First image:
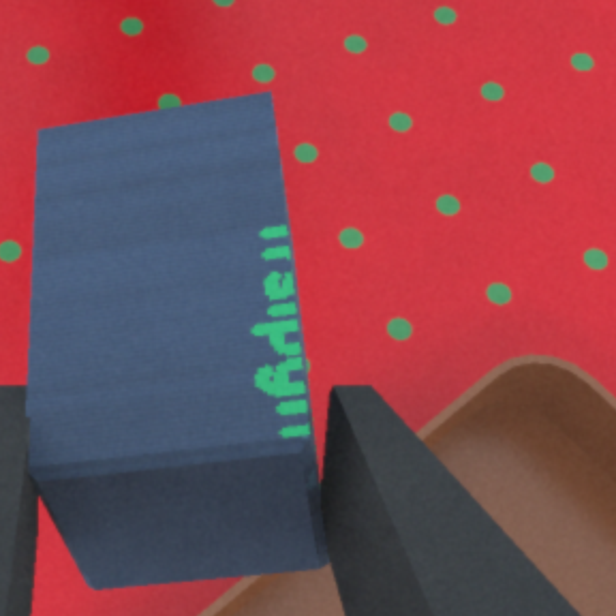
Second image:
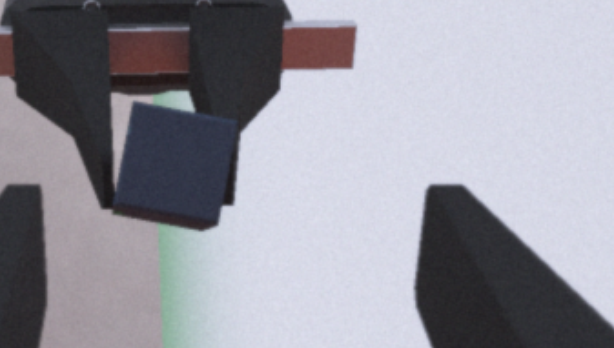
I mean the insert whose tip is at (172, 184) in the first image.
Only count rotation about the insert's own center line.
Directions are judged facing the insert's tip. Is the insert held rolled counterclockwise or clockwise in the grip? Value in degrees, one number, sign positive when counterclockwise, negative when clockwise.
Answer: -12

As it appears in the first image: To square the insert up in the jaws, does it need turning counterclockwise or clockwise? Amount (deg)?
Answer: clockwise, 12 degrees

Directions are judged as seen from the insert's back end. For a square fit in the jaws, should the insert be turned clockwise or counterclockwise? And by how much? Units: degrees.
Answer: clockwise, 12 degrees

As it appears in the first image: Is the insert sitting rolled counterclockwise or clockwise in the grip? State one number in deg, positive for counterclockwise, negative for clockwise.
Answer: 12
